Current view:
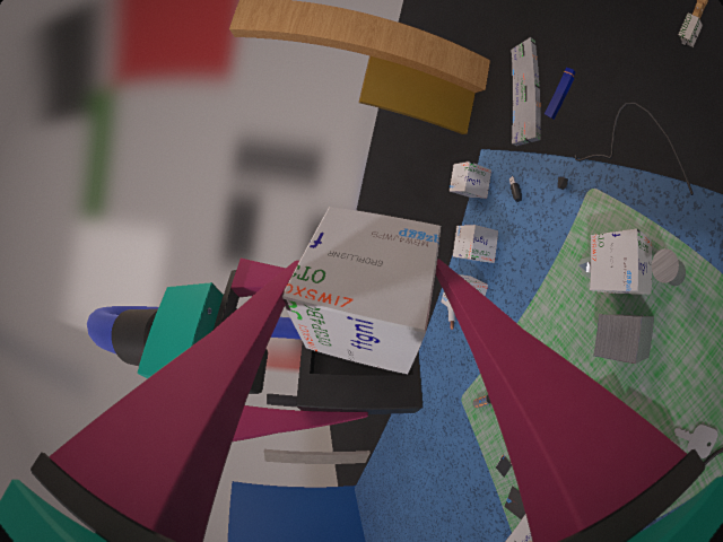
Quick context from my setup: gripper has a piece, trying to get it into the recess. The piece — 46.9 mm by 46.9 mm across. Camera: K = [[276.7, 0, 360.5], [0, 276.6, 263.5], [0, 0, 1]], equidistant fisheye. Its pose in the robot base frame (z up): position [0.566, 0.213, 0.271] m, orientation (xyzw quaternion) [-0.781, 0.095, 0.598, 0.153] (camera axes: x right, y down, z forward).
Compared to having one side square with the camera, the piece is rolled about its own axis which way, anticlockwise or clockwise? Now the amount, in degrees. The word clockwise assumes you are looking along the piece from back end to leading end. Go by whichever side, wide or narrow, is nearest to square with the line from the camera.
Clockwise, 15°

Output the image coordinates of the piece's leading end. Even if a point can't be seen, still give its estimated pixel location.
(369, 317)

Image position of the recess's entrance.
(361, 329)

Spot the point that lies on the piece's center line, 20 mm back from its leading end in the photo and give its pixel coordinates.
(369, 295)

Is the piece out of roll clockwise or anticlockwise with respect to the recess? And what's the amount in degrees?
Clockwise, 15°

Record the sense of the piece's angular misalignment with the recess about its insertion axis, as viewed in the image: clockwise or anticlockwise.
clockwise

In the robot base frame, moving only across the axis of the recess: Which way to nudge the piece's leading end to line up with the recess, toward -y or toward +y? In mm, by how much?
+y, 5 mm

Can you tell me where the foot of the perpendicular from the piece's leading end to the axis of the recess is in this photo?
(363, 307)

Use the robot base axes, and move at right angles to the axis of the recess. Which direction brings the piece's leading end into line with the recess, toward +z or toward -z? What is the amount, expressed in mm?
+z, 2 mm

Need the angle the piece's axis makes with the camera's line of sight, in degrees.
28°

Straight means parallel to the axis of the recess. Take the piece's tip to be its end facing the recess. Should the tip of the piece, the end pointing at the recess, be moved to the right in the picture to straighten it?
No

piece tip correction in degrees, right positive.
-3

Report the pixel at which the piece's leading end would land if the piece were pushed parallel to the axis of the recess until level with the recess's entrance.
(366, 338)

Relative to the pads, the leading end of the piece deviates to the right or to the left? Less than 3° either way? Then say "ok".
ok

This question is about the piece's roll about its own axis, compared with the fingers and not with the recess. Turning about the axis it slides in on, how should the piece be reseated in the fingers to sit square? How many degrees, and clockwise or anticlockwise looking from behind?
15 degrees anticlockwise

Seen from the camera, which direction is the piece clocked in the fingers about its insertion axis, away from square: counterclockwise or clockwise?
clockwise

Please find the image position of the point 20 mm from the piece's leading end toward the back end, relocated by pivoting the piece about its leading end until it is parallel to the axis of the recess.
(371, 295)

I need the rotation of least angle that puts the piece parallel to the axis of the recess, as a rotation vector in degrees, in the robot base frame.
[-1, 3, 0]

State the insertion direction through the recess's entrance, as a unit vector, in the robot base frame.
[-0.92, -0.31, -0.23]

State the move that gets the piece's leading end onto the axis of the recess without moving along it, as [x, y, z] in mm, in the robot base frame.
[-2.4, 5.2, 2.3]

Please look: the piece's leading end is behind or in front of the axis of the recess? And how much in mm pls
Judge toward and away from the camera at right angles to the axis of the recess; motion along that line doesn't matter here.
In front, 5 mm

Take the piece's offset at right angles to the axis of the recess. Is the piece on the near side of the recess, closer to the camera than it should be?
Yes
